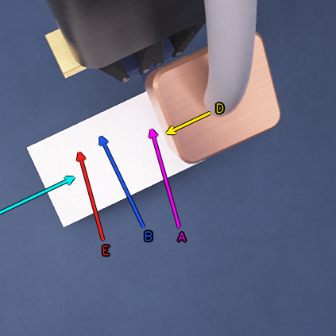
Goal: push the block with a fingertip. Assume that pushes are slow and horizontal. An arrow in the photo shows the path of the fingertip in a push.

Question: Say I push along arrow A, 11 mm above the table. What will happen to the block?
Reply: It slides, and turns counterclockwise by about 25° (seen from above).
